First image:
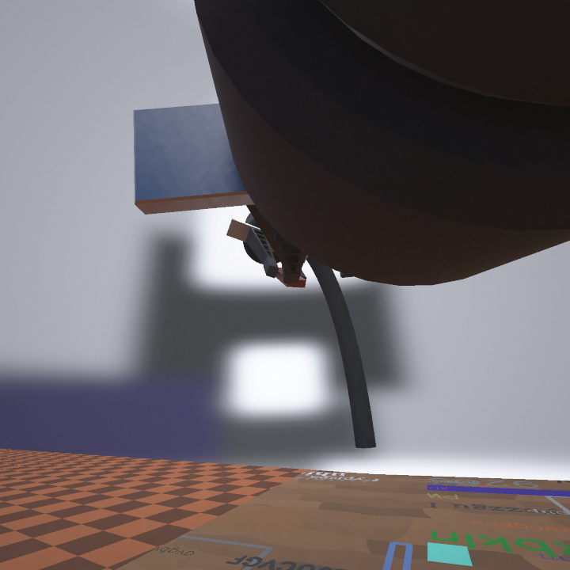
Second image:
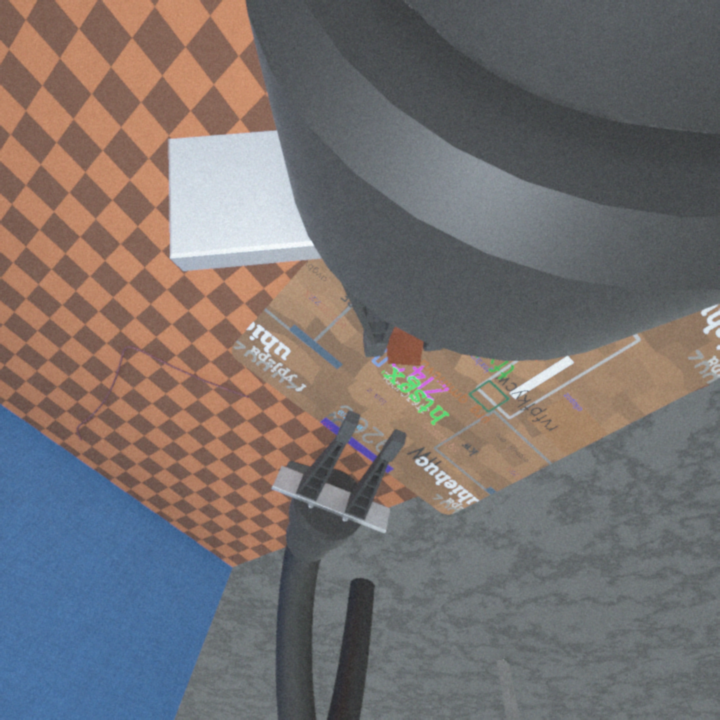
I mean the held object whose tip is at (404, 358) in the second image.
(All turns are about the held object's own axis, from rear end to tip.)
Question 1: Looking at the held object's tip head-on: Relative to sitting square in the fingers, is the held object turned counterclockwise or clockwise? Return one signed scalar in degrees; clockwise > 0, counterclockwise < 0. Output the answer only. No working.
-12.8
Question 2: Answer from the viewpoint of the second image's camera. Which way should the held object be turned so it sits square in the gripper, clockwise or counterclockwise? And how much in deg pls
counterclockwise, 12.8°
